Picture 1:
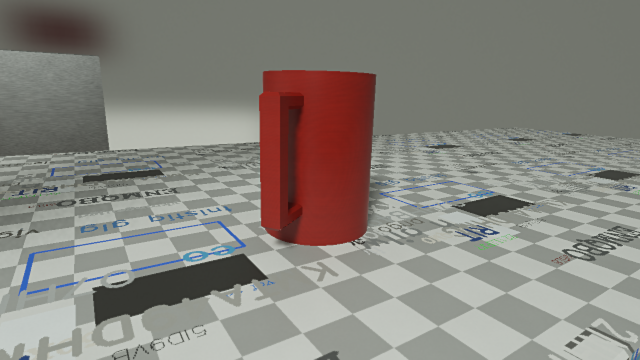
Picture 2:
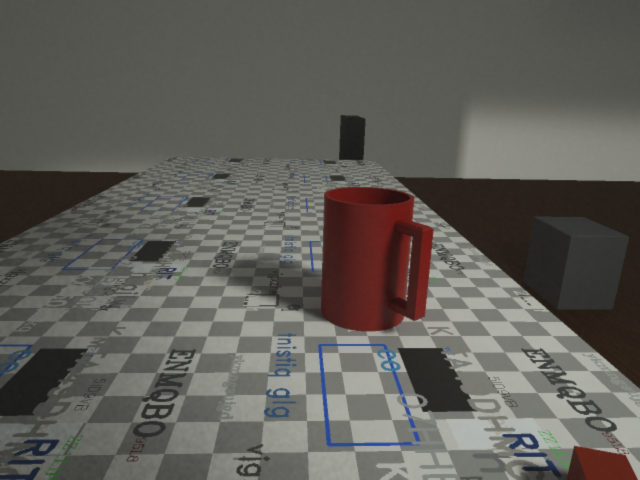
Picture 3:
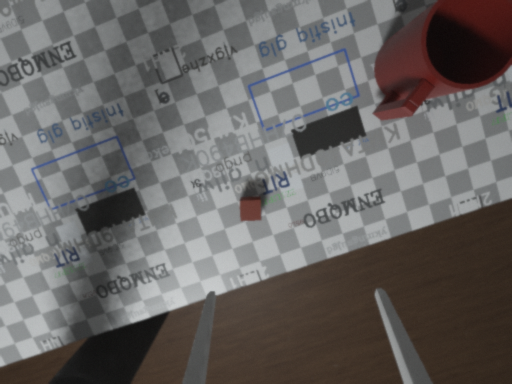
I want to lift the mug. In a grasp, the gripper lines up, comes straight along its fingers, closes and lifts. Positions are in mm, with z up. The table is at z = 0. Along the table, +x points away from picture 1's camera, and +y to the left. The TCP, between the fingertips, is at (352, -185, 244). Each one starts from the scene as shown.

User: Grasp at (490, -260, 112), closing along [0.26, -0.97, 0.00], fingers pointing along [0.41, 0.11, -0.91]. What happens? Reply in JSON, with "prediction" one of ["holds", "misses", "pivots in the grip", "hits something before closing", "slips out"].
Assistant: {"prediction": "misses"}

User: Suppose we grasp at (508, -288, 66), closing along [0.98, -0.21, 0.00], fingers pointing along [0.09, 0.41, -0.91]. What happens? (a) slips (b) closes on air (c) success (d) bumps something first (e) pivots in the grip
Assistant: d

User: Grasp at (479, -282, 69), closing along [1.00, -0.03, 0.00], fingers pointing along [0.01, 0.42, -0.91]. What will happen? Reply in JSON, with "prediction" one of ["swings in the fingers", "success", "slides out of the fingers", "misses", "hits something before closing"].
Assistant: {"prediction": "success"}

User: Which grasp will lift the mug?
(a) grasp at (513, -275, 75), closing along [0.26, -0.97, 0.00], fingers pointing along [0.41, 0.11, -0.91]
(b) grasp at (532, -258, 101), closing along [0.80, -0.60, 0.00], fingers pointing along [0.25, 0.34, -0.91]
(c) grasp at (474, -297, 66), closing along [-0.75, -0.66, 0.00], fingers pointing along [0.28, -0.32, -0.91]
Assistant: (a)

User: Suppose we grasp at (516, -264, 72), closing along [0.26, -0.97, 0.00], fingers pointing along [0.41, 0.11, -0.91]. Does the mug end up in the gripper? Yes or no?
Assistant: Yes
